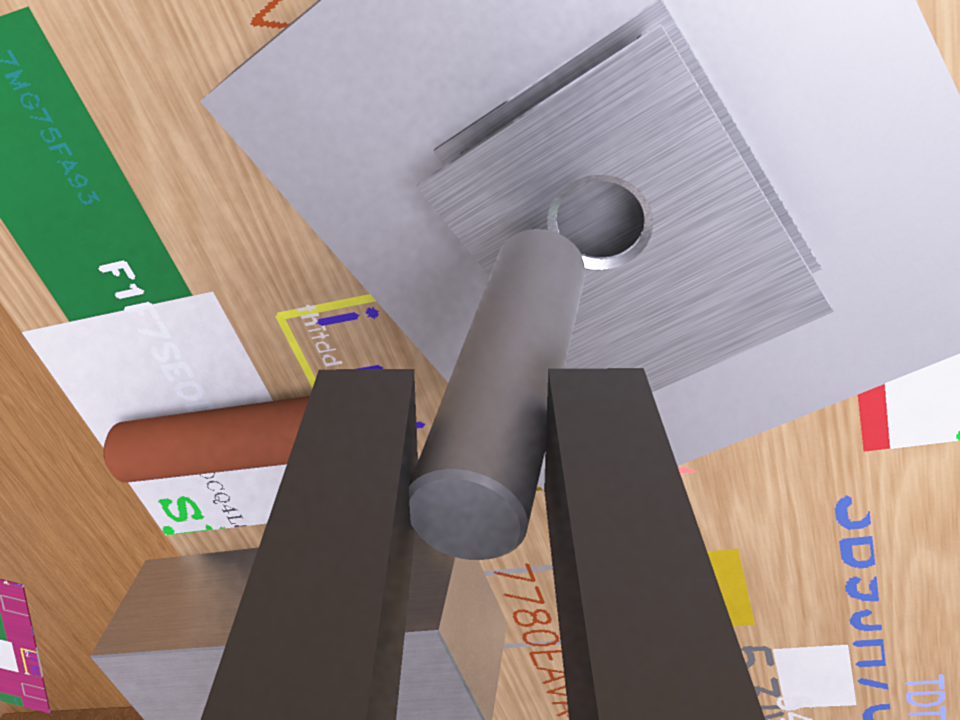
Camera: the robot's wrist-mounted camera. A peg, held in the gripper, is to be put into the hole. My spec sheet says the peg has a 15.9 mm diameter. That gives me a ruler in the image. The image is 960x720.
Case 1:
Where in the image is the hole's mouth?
(599, 223)
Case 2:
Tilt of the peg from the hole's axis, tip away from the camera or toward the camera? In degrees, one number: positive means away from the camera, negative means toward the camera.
-1
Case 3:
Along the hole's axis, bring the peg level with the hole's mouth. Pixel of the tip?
(547, 235)
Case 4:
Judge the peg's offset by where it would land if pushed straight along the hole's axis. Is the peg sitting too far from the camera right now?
Yes
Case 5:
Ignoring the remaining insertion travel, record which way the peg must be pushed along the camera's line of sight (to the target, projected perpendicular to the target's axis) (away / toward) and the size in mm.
Toward, 4.0 mm
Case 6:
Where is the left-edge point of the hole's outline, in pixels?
(556, 217)
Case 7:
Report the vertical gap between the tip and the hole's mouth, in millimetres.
11.4 mm
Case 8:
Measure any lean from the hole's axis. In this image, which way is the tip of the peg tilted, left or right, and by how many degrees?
Right, 3 degrees
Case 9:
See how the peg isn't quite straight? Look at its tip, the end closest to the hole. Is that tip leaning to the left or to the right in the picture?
Right
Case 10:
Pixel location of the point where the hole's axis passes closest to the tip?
(596, 254)
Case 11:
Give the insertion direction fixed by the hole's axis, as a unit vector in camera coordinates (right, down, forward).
[0.15, -0.59, 0.79]
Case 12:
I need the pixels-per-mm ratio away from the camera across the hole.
4.9
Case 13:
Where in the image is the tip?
(541, 266)
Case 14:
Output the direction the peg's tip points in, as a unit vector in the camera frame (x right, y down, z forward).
[0.21, -0.59, 0.78]
